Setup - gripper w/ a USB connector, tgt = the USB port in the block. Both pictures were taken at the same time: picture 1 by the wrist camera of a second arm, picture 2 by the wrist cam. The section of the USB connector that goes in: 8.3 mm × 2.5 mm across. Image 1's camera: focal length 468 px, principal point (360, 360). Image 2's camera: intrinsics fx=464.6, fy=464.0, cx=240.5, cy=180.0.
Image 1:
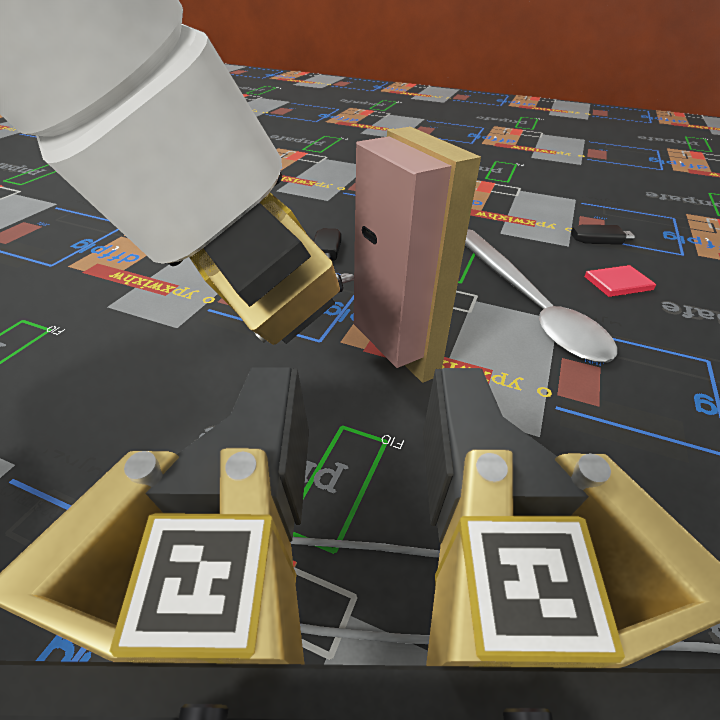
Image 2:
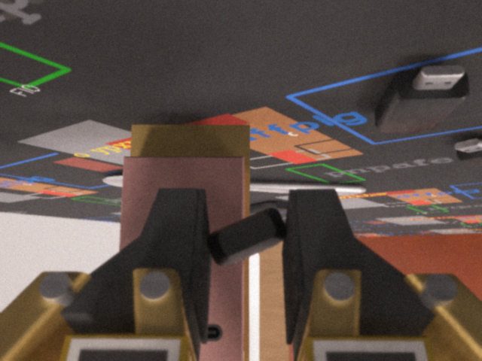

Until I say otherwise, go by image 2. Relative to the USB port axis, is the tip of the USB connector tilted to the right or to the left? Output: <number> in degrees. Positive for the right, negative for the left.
0
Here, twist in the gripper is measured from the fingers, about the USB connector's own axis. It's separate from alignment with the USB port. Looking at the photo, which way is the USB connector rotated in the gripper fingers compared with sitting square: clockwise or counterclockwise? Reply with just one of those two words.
counterclockwise
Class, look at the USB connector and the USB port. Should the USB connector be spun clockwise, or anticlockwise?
clockwise
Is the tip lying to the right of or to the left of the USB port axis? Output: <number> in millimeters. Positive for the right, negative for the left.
11.1
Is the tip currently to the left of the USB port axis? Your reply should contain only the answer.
no
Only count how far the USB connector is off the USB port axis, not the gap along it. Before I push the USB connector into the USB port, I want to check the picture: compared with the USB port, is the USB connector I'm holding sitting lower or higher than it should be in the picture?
higher
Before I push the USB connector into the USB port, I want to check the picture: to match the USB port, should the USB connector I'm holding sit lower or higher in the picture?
lower
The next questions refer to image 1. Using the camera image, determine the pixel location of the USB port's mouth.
(369, 235)
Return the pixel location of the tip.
(349, 276)
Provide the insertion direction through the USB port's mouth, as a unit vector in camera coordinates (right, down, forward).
[0.85, -0.33, 0.40]
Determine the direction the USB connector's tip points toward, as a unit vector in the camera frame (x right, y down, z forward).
[0.85, -0.33, 0.40]
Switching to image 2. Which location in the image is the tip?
(247, 243)
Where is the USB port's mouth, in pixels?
(202, 332)
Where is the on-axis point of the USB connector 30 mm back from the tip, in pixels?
(247, 236)
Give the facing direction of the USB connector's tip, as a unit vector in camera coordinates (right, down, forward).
[0.01, 0.18, 0.98]
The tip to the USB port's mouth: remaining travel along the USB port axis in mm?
1.3 mm
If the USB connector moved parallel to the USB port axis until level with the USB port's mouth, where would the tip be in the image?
(247, 243)
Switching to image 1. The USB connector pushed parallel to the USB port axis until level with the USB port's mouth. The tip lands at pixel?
(352, 275)
